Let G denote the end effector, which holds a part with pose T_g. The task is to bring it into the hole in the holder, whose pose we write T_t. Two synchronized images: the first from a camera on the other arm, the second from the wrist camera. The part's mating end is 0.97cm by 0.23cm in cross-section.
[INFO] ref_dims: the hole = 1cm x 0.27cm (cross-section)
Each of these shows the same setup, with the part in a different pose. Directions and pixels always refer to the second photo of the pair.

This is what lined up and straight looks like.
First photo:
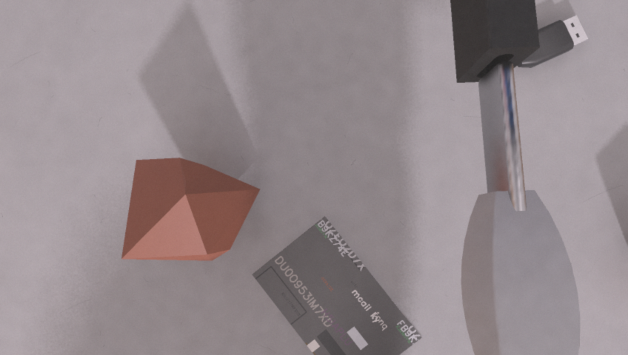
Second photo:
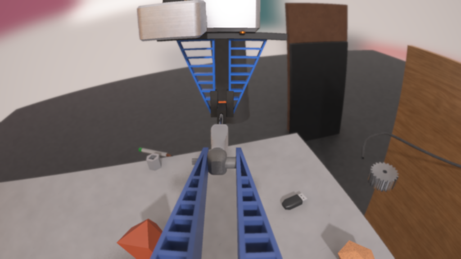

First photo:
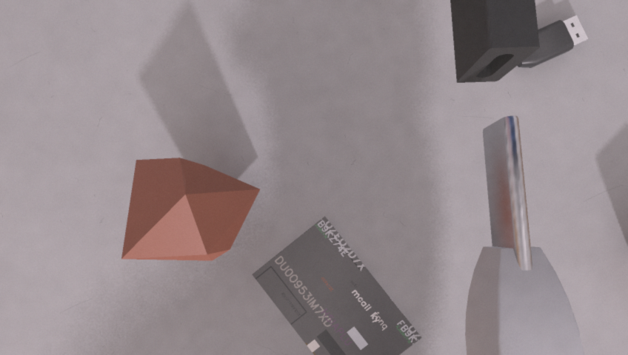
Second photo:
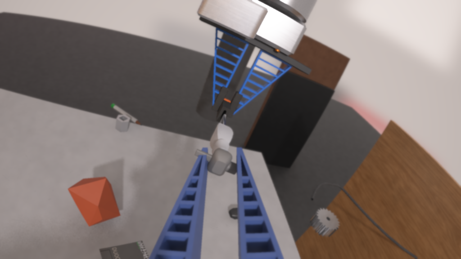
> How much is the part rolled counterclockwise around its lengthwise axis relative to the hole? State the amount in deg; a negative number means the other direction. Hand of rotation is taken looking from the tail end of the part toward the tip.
0
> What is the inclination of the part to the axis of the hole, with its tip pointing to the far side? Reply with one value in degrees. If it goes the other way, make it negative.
0
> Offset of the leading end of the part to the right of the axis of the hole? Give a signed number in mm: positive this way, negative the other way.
0.0
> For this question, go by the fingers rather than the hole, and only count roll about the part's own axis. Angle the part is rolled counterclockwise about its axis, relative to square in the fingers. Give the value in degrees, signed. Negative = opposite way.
-26
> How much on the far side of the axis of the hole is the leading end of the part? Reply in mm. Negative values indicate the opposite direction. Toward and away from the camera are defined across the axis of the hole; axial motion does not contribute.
0.0
